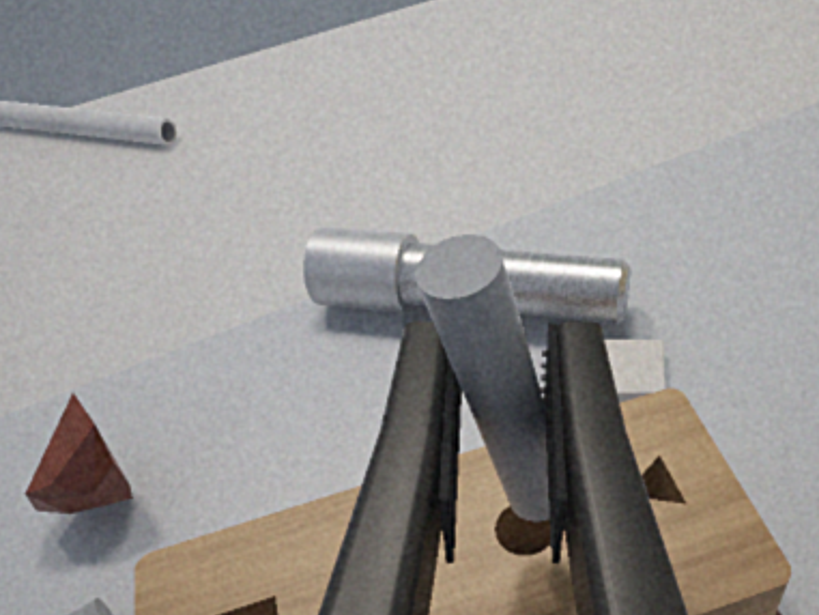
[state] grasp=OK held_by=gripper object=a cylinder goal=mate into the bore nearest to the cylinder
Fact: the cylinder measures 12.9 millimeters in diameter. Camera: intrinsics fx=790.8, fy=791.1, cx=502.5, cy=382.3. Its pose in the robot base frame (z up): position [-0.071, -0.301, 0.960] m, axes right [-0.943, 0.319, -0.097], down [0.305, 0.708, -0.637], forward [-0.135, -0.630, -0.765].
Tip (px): [538, 493]
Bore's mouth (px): [525, 527]
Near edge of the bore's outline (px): [529, 555]
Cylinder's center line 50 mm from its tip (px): [483, 337]
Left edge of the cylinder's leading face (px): [508, 499]
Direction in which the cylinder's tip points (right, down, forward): [0.21, 0.60, 0.77]
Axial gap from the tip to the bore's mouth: 20.2 mm
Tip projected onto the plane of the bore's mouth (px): [543, 540]
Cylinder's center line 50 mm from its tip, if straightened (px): [518, 326]
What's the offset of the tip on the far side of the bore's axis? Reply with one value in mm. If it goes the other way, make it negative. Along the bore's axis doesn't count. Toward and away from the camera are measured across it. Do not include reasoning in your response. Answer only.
-3.8
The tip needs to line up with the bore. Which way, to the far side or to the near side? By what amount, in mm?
Far side, 3.8 mm
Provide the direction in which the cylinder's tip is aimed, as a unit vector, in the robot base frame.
[-0.12, 0.00, -0.99]
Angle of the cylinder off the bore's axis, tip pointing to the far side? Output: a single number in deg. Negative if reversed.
+1
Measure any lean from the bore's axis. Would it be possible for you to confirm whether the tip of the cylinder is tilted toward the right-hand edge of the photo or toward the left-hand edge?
It is tilted toward the right-hand edge.
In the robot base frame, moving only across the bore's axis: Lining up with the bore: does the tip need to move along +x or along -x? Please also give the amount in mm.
+x, 2.7 mm
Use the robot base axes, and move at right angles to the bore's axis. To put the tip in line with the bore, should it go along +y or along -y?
-y
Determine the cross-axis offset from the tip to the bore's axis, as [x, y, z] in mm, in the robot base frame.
[2.7, -4.6, 0.0]
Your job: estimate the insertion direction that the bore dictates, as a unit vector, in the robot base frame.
[0.00, 0.00, -1.00]
